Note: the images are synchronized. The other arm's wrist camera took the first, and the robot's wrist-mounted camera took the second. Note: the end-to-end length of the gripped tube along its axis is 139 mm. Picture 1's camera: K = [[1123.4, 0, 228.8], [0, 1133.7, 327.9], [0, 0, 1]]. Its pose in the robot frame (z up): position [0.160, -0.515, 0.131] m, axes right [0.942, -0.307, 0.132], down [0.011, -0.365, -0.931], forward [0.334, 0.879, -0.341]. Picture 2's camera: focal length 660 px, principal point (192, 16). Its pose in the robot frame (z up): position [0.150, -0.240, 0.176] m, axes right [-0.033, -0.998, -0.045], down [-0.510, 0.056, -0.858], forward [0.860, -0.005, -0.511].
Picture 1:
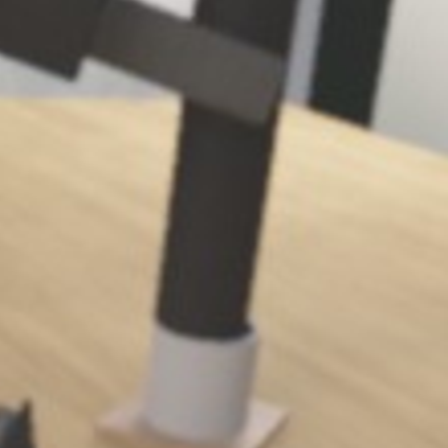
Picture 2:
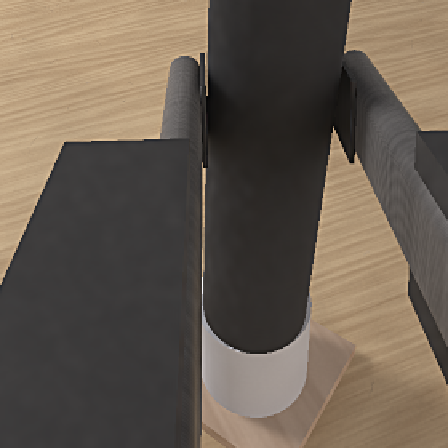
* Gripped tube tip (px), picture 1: (200, 321)
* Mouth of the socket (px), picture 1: (207, 324)
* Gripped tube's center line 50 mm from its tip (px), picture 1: (227, 133)
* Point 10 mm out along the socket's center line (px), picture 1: (212, 288)
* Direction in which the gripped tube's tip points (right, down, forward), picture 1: [-0.14, 0.91, 0.38]
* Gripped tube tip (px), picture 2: (254, 305)
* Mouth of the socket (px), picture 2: (253, 299)
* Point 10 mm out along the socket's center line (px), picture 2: (253, 272)
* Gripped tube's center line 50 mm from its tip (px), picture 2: (266, 151)
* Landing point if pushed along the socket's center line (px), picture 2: (254, 307)
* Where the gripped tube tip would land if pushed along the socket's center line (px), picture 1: (199, 323)
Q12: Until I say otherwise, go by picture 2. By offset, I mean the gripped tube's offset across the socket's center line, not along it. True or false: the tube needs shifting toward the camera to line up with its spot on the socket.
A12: False
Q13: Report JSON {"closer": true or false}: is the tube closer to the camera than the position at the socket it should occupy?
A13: {"closer": true}
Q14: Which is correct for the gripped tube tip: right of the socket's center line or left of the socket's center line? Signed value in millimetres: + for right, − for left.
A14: 0
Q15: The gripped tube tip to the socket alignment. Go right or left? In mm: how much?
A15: 0 mm
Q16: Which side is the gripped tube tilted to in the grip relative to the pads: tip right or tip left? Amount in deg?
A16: Left, 3°
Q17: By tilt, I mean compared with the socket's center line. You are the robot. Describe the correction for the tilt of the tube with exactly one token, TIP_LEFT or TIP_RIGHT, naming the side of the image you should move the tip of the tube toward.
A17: TIP_RIGHT
